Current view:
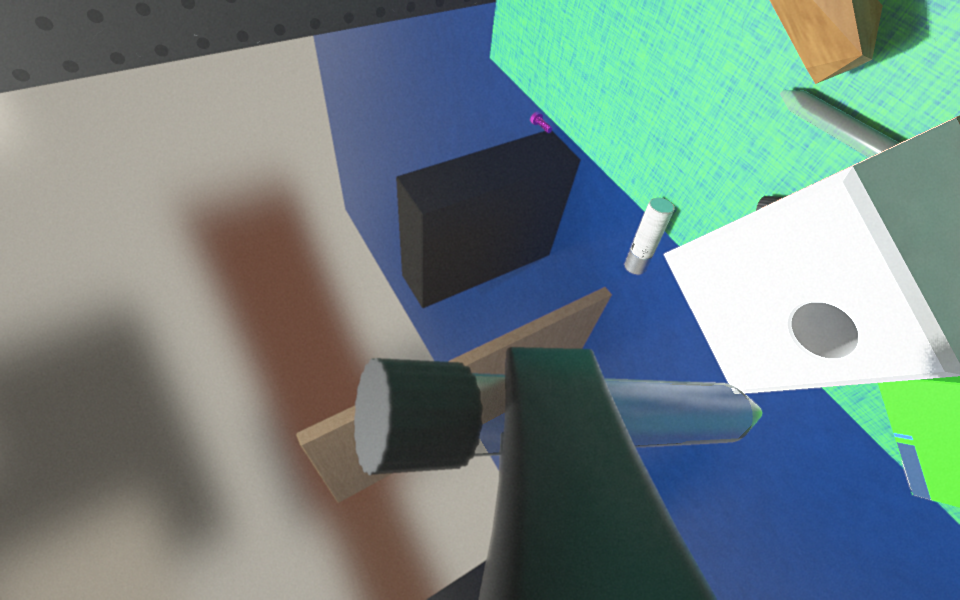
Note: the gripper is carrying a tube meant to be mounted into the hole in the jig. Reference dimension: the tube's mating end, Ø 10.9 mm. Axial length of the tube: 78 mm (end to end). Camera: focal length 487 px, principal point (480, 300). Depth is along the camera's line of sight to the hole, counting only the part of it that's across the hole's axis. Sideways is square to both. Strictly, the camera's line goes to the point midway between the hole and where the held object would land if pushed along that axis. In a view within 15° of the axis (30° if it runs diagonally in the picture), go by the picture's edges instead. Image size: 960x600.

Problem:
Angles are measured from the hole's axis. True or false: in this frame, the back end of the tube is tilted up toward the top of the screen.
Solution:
True
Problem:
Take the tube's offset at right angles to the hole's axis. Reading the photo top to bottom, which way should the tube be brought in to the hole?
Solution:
Toward the top
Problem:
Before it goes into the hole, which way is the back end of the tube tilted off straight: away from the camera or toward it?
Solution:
The back end is tilted 20° toward the camera.
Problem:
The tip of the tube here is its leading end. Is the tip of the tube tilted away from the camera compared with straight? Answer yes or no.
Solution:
yes
